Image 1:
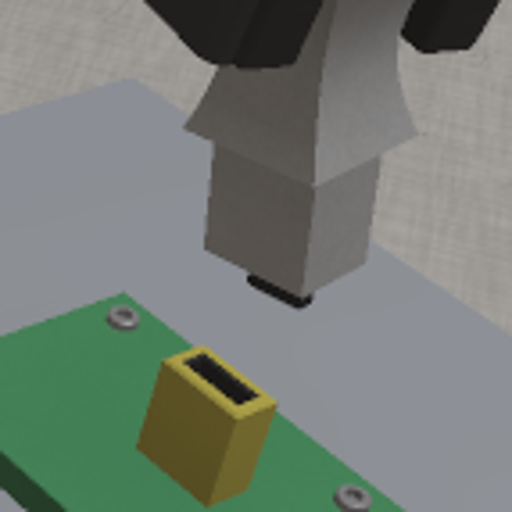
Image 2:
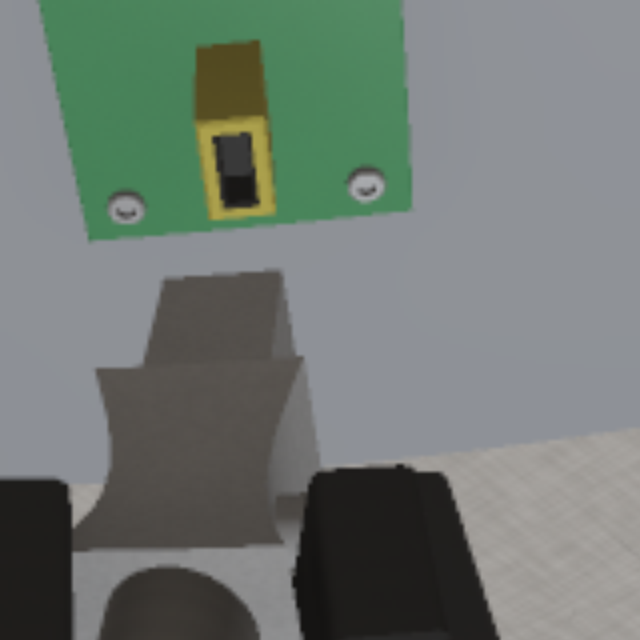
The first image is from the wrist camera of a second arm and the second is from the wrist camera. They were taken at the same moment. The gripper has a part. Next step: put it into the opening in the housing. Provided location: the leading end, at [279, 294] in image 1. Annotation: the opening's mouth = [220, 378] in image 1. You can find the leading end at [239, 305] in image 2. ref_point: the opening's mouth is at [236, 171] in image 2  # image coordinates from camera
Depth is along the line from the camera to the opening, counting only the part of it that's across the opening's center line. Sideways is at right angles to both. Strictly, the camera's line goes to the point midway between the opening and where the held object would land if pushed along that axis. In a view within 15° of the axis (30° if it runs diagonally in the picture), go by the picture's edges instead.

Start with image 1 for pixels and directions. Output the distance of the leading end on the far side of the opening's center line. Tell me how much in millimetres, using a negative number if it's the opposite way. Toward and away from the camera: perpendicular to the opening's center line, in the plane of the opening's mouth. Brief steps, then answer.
Image 1: leading end at [279, 294], opening at [220, 378]
Image 2: leading end at [239, 305], opening at [236, 171]
Let g be the gap along the axis, d the offset away from image 1's camera, and s the offset to the right in image 1
s ≈ 3.4 mm
In image 1 it looks 11.5 mm out along the axis: 0.82 g + 0.57 d = 11.5
In image 2 it looks 13.2 mm out along the axis: 0.61 g - 0.5 d + 0.61 s = 13.2
Solving: g = 16.0 mm, d = -2.8 mm
So: -2.8
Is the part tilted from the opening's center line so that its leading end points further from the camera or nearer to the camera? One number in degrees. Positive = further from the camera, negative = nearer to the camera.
0
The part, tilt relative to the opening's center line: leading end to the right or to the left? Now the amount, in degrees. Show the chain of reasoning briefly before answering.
Leading end at [279, 294]
30 mm back along its center line: [307, 62]
If it were straight, that would be at [354, 71]
The difference has a component of 47.4 px to the left
At about 9.41 px/mm, that's 47.4 / 9.41 = 5.0 mm
Its tail end leans asin(5.0 / 30) = 10° that way, so its leading end points to the right
So: Right, 10 degrees
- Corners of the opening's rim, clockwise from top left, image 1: [185, 362], [203, 355], [255, 395], [237, 403]
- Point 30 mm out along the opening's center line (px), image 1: [287, 174]
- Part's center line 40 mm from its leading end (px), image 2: [188, 603]
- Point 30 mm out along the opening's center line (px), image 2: [240, 376]
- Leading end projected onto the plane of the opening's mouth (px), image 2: [236, 204]
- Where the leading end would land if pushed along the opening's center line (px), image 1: [243, 399]
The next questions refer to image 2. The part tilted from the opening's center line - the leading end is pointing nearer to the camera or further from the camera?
Further
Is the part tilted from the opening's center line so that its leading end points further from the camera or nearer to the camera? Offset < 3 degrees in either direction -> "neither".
Further
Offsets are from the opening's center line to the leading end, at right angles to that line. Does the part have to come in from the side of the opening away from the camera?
Yes
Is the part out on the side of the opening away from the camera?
Yes
